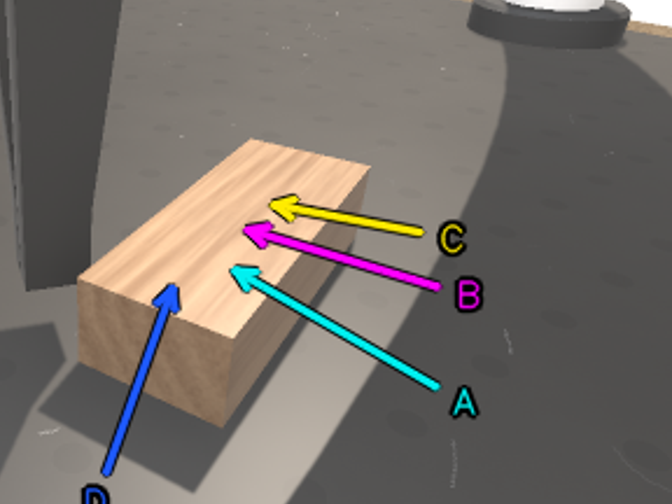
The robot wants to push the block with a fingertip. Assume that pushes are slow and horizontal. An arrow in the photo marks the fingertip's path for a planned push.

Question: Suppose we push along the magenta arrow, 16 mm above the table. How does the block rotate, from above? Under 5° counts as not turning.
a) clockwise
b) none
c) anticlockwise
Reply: c
